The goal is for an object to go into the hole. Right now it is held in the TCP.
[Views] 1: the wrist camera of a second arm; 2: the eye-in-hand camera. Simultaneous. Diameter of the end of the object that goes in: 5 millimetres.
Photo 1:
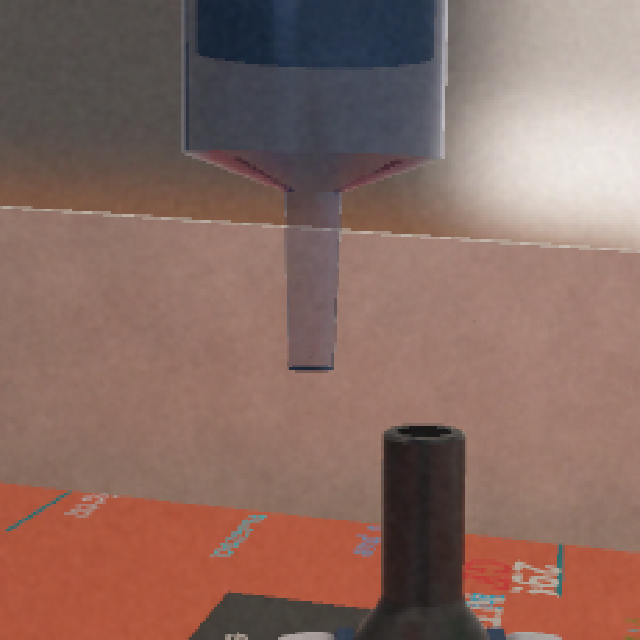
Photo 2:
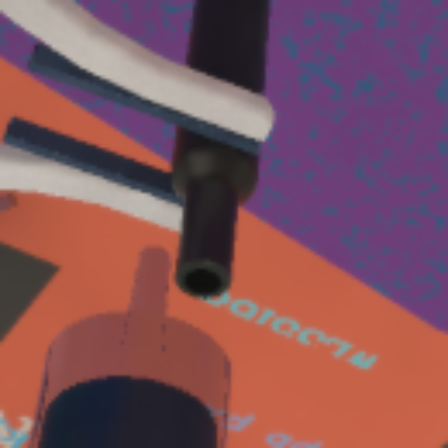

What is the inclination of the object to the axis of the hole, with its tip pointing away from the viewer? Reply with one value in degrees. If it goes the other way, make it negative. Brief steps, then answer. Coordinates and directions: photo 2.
If it were straight, the object would be seen about 47° from end-on
It's seen about 49° from end-on
Its rear end leans 49 - 47 = 2° away from the viewer, so its tip points toward the viewer
Final answer: -2
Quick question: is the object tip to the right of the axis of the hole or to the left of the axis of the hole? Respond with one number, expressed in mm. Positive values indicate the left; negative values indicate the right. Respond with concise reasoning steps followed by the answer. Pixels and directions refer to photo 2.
Tip at (155, 255), hole at (202, 281)
Gap along the axis ≈ 7.5 mm
Pushed straight in, it lands at (161, 214)
Its miss has a component of 49.6 px to the left
Scale that way ≈ 7.41 px/mm
Offset = 49.6 / 7.41 = 6.7 mm
Final answer: +6.7
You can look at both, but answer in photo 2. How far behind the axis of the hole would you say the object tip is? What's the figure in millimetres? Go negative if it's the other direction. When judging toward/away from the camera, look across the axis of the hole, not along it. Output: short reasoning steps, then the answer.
Photo 2: tip at (155, 255), hole at (202, 281)
Photo 1: tip at (310, 368), hole at (424, 431)
Let g be the gap along the axis, d the offset away from photo 2's camera, and s the offset to the right in photo 2
s ≈ -6.7 mm
In photo 2 it looks -2.7 mm out along the axis: 0.75 g + 0.67 d + 0.02 s = -2.7
In photo 1 it looks -9.8 mm across the axis (right is positive): 0.96 d - 0.29 s = -9.8
Solving: g = 7.5 mm, d = -12.2 mm
Final answer: -12.2
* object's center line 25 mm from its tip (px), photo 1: (314, 71)
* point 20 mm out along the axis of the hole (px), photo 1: (425, 219)
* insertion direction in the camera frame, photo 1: [0.00, 0.99, 0.17]
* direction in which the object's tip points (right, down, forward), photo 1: [-0.02, 0.99, 0.16]
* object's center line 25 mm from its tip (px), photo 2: (132, 418)
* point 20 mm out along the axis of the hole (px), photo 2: (190, 398)
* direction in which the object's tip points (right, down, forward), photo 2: [0.00, -0.70, 0.71]
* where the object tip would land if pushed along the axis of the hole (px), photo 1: (311, 453)
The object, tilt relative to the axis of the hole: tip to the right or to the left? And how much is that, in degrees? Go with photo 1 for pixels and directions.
left, 1°
